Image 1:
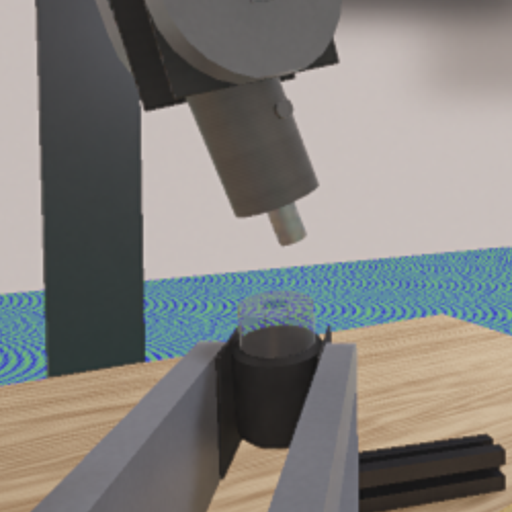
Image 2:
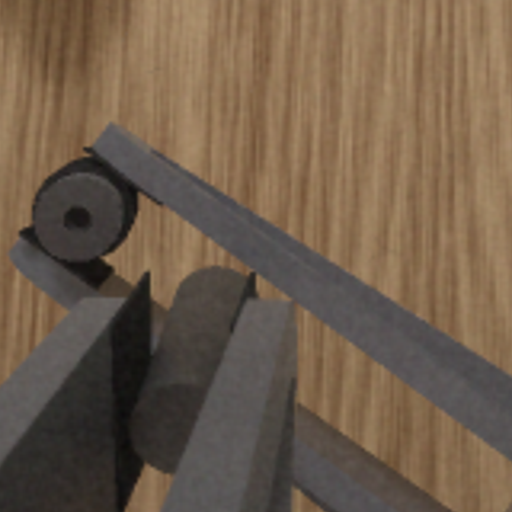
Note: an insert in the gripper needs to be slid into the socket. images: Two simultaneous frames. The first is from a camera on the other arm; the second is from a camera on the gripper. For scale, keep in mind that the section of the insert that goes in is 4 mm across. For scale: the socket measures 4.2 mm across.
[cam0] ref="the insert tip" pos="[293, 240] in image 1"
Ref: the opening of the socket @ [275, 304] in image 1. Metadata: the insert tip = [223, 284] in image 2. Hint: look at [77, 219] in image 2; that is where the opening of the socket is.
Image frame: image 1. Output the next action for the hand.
Swing the insert's tail end 18 deg to the right, pivoting on its leading end. Shift the insert 3.2 mm to the left and 22.9 mm further from the camera. Then guide it straight in.
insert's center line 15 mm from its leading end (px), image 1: [252, 136]
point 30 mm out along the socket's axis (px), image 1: [266, 132]
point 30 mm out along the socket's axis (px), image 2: [49, 252]
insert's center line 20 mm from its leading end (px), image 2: [202, 361]
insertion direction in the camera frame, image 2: [-0.18, -0.01, 0.98]
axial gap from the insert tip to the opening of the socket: 17.9 mm
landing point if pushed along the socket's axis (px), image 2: [220, 261]
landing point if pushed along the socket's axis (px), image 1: [299, 361]
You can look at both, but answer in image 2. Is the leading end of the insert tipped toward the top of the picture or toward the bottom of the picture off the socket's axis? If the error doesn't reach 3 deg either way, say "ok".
up
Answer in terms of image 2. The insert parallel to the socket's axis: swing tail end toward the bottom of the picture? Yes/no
no
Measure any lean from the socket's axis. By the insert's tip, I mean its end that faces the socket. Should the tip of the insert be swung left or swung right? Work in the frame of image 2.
It should be swung left.
